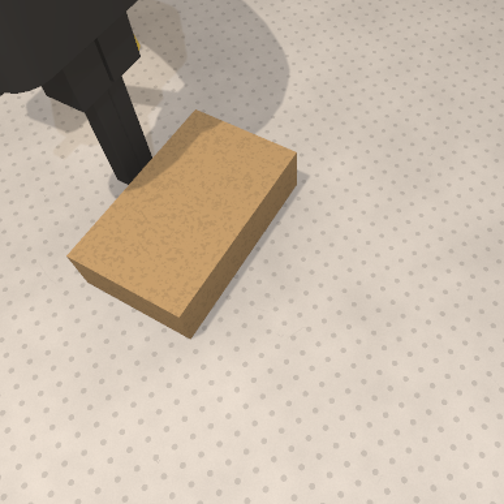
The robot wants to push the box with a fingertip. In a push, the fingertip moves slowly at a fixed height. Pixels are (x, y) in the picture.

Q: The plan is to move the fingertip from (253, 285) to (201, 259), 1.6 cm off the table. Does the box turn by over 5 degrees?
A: Yes

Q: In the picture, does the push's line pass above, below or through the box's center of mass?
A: Below it

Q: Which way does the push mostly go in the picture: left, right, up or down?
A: left
